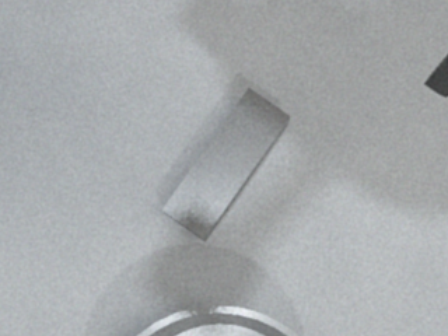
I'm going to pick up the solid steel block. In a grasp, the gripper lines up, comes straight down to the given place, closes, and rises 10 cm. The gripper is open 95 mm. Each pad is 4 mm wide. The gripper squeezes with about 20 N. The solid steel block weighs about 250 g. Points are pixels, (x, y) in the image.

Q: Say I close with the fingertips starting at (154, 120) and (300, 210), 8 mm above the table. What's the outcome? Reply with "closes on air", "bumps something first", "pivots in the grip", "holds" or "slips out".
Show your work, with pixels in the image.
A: Way in: clear.
The fingers overlap it by 6 mm from their tips.
Width at the pads: 27 mm
Once gripped, the pads press on it head-on.
Weight: about 250 g
Center of mass: (226, 166), 0 mm horizontally from the middle of where it's gripped
The pads can hold that.
Answer: holds
